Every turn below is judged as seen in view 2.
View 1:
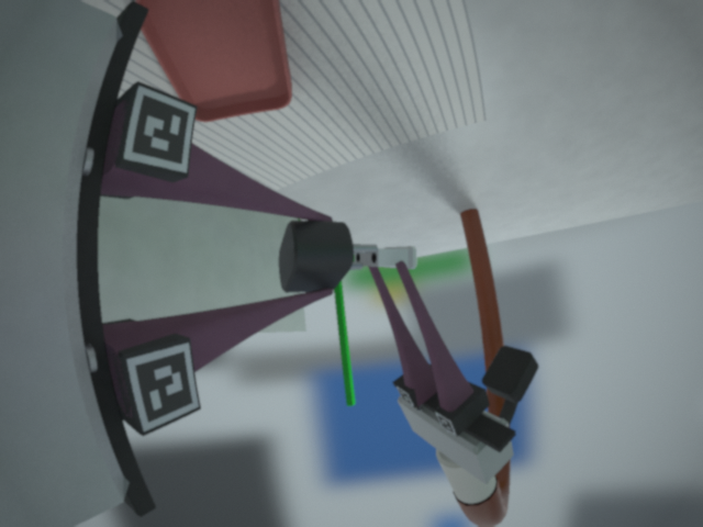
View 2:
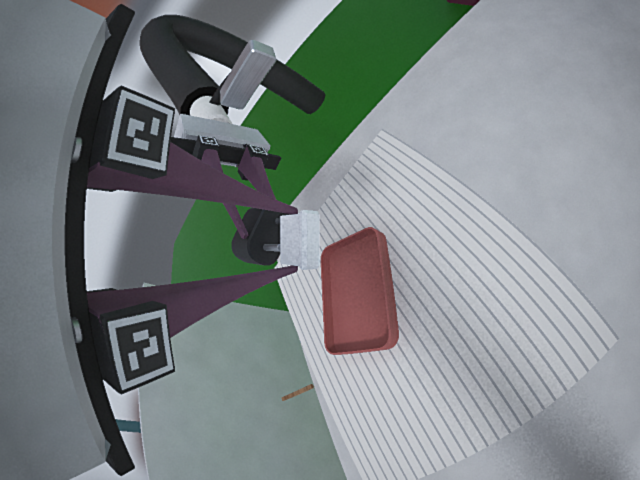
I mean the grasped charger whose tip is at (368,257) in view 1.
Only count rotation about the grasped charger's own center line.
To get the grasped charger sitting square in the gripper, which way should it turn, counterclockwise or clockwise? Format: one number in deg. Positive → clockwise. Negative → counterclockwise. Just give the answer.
-28
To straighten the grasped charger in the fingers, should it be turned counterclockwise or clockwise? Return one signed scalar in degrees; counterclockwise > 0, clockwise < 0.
28
